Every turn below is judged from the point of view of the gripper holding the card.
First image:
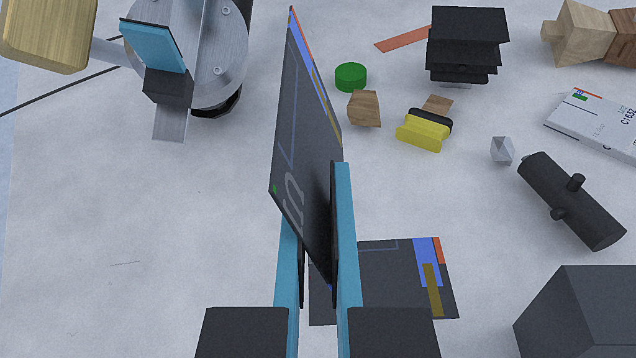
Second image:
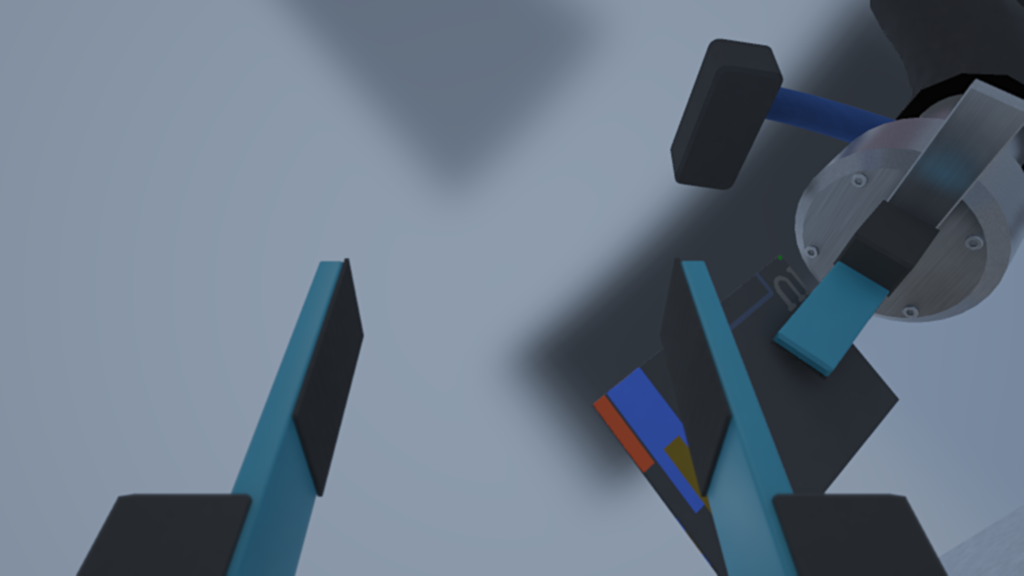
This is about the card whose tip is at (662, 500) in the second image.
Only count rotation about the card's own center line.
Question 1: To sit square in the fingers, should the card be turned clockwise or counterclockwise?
clockwise
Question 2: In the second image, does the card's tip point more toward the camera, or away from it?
toward
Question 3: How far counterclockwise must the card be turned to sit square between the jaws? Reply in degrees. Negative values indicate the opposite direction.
-19.7
